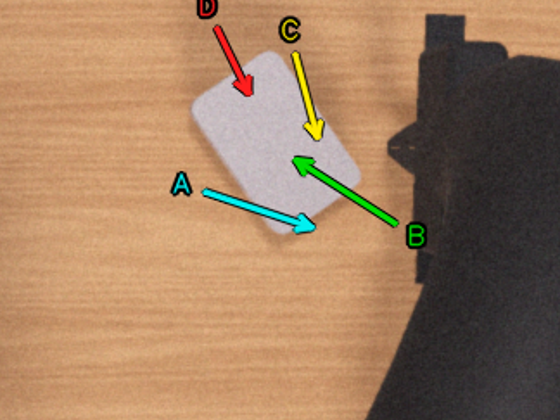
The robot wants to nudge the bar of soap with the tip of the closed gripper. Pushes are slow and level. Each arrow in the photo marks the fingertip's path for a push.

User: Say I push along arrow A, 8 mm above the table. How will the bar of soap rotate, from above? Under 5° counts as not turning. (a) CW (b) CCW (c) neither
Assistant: b
